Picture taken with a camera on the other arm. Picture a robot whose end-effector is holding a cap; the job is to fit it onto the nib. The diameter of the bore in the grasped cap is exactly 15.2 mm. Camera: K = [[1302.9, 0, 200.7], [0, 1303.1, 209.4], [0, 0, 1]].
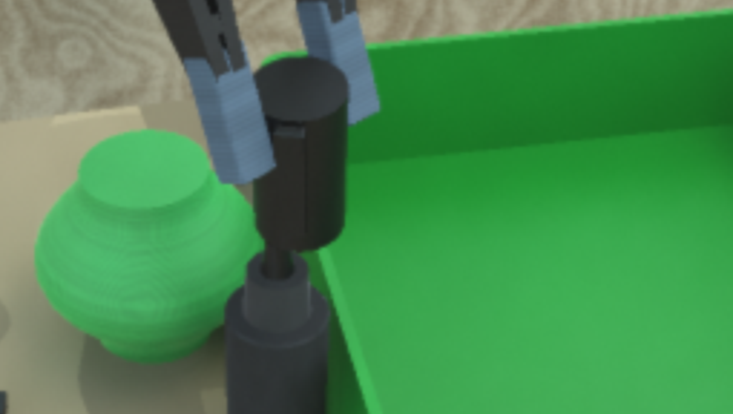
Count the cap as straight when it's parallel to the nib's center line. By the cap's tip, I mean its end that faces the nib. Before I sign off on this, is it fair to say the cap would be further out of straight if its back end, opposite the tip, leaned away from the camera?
No
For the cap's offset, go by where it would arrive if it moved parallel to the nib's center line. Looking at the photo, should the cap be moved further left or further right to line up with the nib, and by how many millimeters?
Further left, 4.2 mm
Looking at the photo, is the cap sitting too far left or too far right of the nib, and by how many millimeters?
Too far right, 4.2 mm
